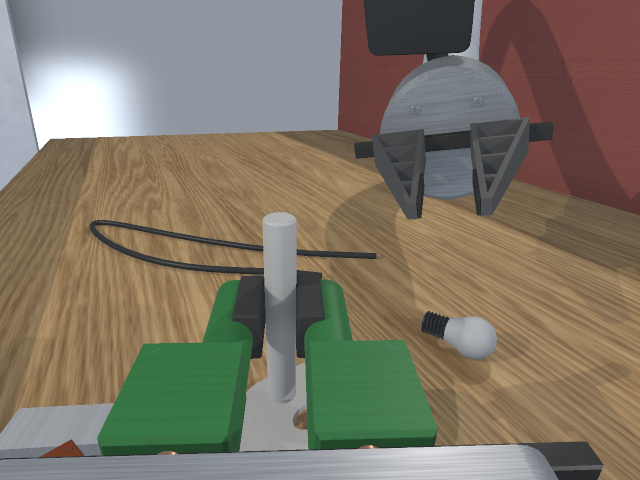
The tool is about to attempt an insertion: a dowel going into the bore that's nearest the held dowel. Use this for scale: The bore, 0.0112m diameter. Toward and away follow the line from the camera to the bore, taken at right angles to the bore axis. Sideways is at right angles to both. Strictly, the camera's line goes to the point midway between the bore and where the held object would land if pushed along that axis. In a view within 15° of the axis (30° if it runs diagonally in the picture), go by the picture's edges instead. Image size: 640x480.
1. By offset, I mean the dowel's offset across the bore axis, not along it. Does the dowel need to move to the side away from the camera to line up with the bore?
No

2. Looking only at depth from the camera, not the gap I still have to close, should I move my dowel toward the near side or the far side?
Toward the near side.

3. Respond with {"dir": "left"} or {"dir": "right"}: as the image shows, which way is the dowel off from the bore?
{"dir": "left"}

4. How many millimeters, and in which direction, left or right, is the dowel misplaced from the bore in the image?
5 mm, left

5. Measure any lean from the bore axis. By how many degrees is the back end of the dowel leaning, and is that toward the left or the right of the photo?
18°, toward the right.

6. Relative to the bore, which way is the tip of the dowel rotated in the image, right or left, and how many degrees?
Left, 18 degrees
